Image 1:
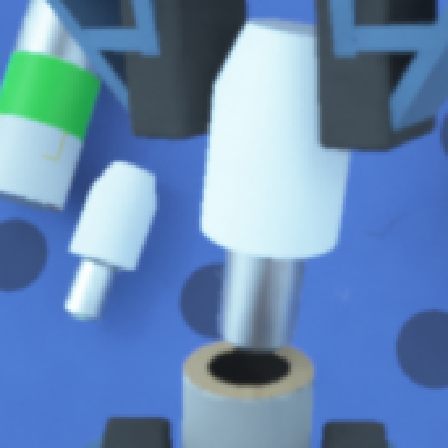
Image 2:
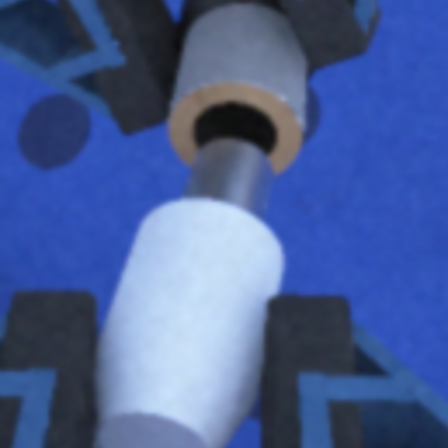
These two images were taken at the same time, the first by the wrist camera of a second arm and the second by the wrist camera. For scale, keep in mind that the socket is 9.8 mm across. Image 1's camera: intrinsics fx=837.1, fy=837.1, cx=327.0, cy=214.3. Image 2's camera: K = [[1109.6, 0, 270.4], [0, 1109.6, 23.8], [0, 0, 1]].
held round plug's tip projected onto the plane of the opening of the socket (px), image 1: (255, 359)
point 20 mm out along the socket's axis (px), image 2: (216, 268)
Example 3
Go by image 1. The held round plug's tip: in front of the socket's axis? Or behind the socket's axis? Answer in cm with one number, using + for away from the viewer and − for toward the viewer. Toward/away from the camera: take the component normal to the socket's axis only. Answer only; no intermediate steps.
0.19
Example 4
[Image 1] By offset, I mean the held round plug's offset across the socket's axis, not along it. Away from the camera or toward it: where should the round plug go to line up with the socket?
Toward it
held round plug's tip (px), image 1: (255, 340)
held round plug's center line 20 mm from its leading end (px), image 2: (197, 299)
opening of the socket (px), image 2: (234, 134)
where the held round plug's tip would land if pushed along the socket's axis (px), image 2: (237, 147)
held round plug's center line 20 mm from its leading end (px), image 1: (276, 180)
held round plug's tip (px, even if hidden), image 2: (235, 162)
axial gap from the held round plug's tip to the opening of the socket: 0.25 cm
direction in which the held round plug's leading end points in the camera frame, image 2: [0.16, -0.57, 0.80]
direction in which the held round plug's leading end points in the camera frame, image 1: [-0.14, 0.93, 0.33]
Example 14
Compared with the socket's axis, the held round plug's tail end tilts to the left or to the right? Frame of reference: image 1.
right
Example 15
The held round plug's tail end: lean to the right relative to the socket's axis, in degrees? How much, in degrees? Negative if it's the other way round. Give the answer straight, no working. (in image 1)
5
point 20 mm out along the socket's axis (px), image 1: (254, 202)
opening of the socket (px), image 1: (249, 366)
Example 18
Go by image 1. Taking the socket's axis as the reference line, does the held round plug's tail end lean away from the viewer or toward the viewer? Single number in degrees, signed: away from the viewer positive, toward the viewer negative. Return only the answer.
-3
